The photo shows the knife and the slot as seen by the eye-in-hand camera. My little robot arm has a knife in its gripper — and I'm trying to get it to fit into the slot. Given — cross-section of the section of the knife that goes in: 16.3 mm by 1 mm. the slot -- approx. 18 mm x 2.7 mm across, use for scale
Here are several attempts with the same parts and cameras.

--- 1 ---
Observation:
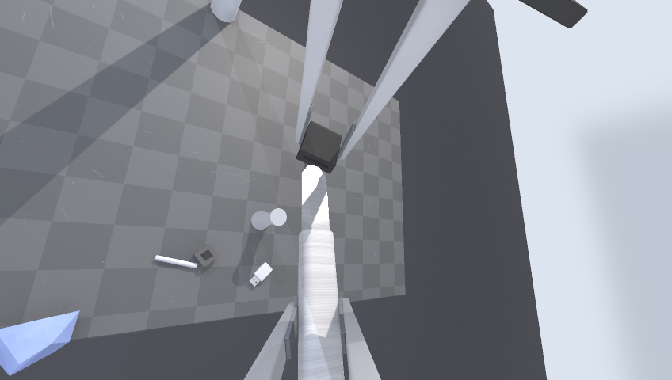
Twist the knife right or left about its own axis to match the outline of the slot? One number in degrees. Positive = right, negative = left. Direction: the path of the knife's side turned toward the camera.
2

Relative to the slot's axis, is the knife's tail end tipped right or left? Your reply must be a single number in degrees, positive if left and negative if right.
-14

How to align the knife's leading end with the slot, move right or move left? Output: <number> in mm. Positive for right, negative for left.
1

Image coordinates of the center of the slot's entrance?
[315, 162]

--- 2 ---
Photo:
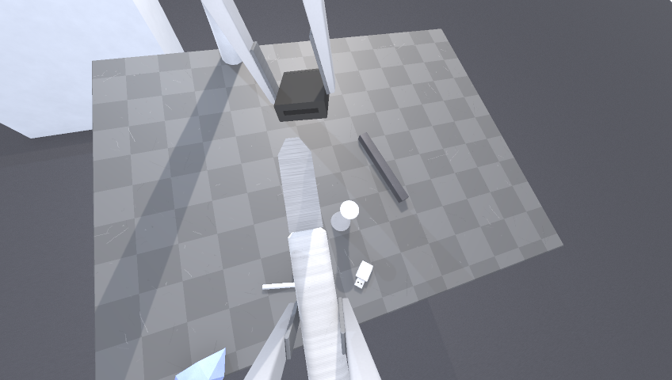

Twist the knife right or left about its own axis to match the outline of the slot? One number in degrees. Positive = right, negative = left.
-15

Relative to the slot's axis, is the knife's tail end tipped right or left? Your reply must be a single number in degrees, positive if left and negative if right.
-19

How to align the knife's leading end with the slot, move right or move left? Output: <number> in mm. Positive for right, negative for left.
2

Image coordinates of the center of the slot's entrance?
[300, 111]

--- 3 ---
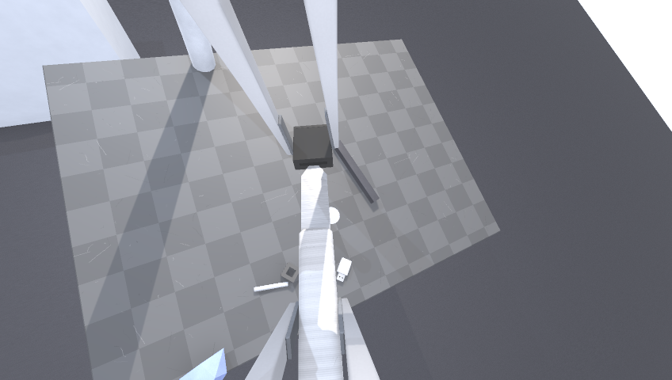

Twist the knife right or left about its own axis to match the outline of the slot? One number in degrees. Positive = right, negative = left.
0

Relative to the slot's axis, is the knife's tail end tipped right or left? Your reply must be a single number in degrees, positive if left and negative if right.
0

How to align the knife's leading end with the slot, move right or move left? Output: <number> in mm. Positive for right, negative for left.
0

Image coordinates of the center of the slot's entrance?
[313, 163]

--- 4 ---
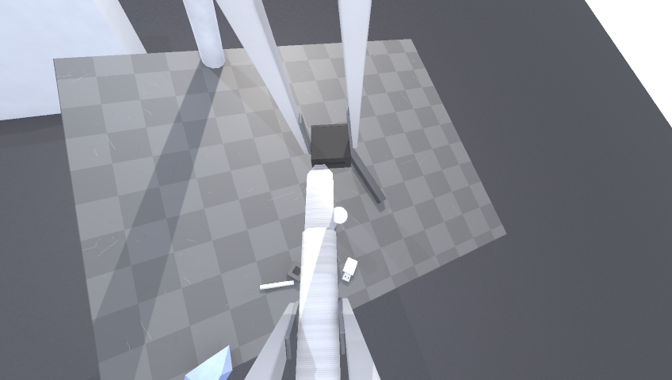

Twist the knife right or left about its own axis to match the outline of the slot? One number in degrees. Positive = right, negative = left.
0

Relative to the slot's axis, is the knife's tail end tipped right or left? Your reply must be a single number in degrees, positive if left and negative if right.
2

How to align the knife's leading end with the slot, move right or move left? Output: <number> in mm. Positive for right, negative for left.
7

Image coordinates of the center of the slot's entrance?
[331, 163]

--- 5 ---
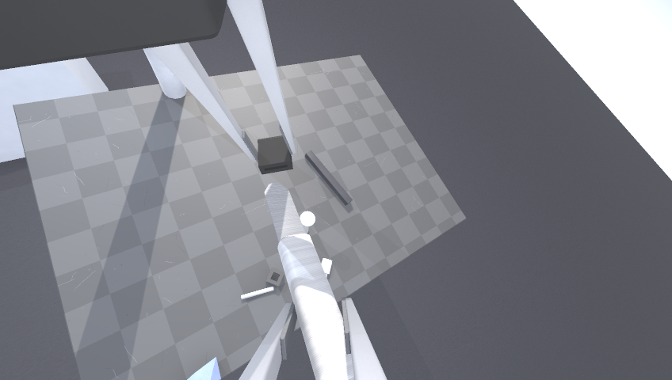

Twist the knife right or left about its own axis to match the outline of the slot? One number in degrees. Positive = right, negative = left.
-23

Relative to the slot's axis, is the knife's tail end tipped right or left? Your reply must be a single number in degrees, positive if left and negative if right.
-11

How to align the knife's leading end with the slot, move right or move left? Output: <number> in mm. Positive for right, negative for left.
2

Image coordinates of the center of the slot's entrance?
[276, 167]

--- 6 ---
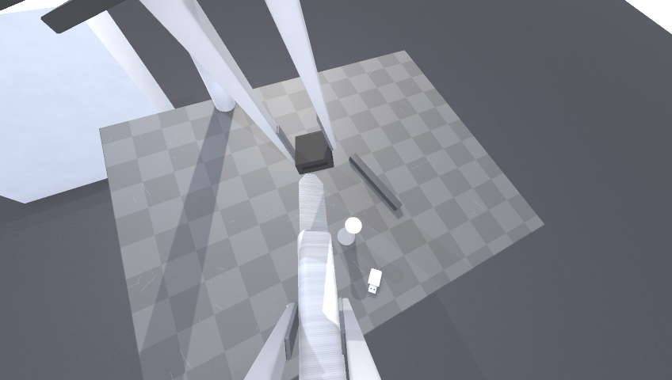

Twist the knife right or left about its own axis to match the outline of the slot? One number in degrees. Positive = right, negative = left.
-27

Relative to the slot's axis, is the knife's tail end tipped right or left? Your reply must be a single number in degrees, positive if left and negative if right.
0

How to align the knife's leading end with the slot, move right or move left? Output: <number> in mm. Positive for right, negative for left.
3

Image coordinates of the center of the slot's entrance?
[315, 166]

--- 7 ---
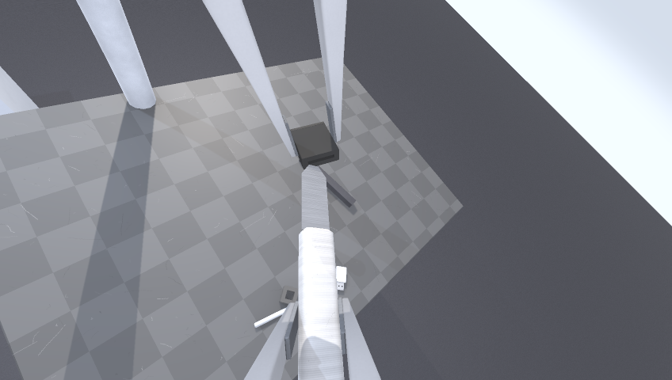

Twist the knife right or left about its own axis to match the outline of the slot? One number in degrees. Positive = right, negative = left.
-25

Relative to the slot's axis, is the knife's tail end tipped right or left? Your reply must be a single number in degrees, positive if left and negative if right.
17

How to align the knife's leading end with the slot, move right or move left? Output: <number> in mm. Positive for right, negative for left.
6

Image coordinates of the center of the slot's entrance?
[321, 159]

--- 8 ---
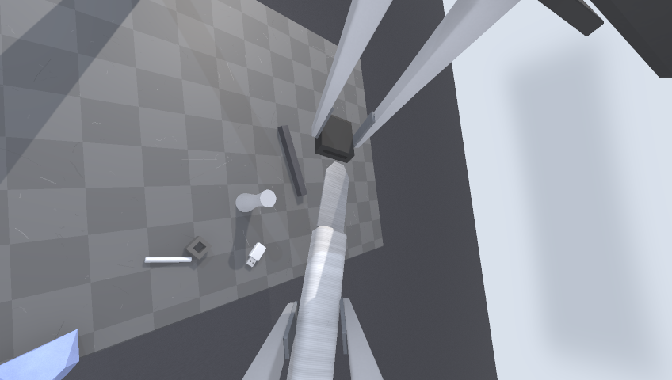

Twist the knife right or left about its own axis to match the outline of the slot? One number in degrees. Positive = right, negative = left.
0

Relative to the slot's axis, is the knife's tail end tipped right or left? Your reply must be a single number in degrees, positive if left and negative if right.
9

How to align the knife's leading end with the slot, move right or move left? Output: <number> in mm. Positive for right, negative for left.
-2

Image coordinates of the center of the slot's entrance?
[335, 154]
